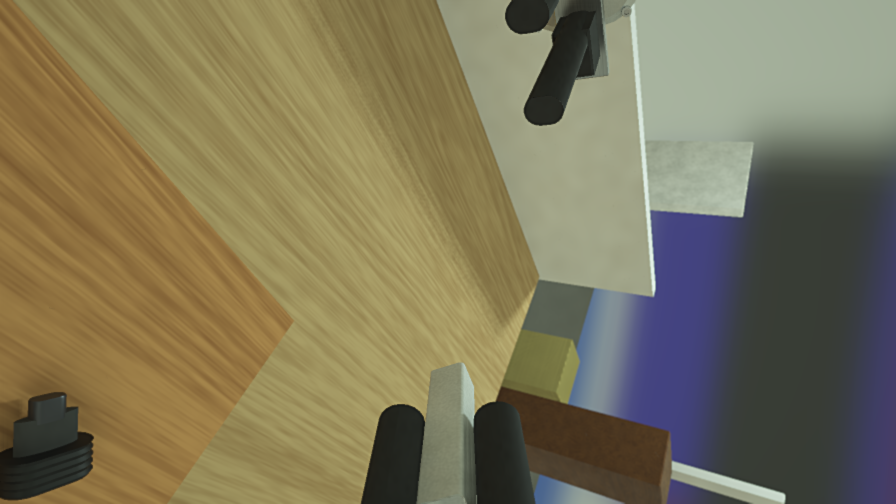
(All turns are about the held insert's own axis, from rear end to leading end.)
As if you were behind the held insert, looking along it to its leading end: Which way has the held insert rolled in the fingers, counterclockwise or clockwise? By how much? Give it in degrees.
18° counterclockwise
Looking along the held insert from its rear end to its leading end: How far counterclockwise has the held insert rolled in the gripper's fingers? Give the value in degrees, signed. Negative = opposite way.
+18
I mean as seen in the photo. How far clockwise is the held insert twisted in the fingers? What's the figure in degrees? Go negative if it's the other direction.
-18
